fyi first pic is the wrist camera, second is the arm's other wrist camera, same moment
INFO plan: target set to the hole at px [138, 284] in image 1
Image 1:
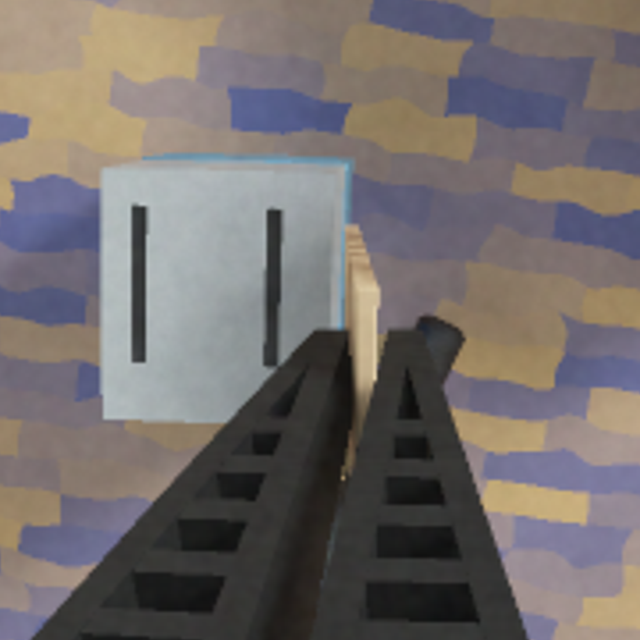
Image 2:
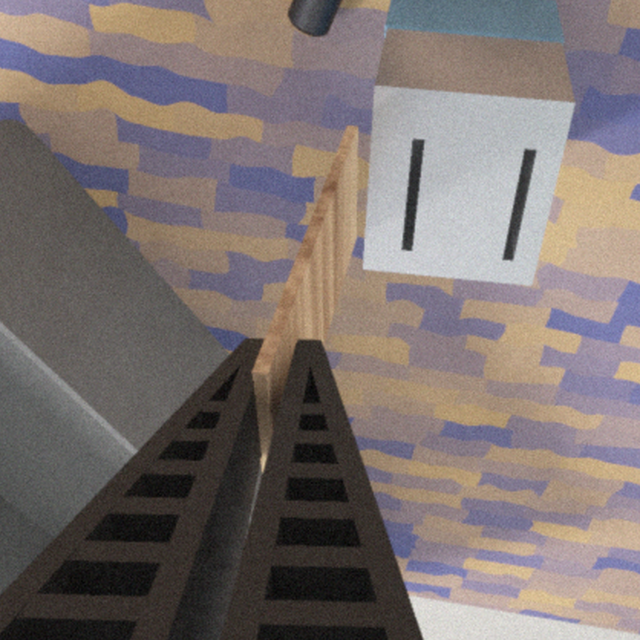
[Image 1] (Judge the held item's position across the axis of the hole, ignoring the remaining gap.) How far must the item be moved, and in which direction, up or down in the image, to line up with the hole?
4.4 mm up

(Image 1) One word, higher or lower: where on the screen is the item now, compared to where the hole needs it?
lower

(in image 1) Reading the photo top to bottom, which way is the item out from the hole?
Toward the bottom

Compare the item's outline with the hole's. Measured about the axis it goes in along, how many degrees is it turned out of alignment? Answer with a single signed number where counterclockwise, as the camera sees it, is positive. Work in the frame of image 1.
+2 degrees

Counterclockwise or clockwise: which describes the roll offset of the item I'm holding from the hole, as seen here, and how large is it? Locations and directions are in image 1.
Counterclockwise, 2°.

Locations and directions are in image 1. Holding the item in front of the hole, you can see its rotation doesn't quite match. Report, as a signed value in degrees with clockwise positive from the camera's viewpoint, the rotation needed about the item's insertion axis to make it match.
+2 degrees

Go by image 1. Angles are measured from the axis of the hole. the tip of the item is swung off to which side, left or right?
left

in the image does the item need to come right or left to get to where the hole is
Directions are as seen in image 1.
left
